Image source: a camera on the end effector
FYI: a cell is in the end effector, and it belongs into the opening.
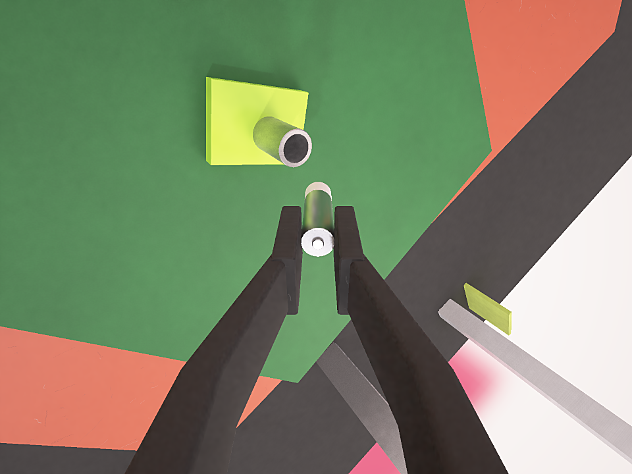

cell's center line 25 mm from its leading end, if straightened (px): (346, 212)
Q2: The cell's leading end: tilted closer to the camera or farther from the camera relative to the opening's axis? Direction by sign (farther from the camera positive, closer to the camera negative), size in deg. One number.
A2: 30
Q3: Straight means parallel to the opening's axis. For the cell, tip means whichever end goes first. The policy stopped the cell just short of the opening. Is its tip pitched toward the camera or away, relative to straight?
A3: Its tip is pitched away from the camera.
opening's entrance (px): (296, 148)
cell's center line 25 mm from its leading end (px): (318, 214)
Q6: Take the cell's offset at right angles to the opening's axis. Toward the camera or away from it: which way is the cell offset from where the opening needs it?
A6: Away
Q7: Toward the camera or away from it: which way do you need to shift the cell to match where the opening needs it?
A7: Toward
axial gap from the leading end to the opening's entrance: 8.8 mm
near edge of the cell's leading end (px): (308, 185)
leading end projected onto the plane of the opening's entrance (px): (309, 188)
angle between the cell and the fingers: 0 deg
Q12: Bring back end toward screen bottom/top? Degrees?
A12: Toward screen top, 18°
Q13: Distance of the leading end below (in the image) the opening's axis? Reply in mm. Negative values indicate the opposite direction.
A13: 14.4
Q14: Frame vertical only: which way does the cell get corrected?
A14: Toward the top
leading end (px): (318, 193)
